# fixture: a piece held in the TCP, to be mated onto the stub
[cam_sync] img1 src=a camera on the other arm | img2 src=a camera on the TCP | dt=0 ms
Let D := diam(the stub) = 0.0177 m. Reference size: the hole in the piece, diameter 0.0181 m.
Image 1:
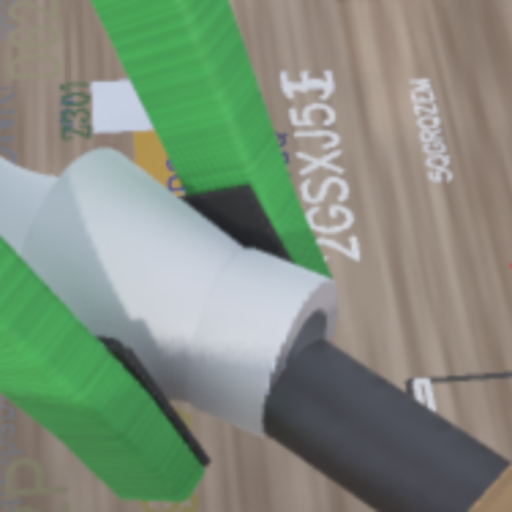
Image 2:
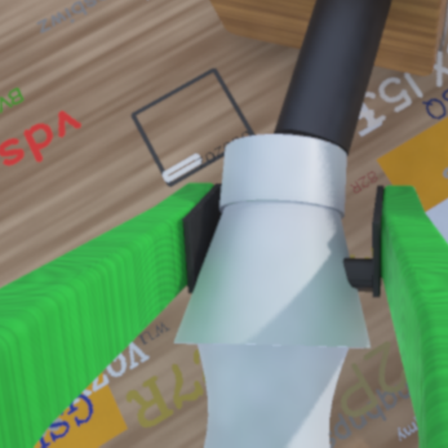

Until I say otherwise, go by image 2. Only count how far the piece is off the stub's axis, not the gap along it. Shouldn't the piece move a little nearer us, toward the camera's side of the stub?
Yes
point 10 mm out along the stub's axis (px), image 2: (298, 185)
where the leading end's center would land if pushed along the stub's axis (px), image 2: (290, 140)
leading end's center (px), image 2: (286, 153)
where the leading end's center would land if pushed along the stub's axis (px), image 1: (317, 372)
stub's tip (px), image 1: (298, 388)
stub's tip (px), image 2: (311, 144)
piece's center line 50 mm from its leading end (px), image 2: (271, 387)

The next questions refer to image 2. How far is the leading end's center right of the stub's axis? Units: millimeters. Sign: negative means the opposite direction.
-5

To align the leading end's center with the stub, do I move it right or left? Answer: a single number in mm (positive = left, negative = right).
-5

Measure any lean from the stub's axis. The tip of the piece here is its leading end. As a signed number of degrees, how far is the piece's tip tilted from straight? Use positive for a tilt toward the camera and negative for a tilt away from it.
-3°

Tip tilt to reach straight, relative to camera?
3° toward the camera.

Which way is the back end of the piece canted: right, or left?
It's canted right.

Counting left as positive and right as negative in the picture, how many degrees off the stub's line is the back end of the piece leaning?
-13°
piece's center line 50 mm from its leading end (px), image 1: (39, 254)
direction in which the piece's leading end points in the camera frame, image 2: [0.02, -0.96, 0.30]
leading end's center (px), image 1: (302, 362)
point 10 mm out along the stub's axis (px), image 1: (250, 356)
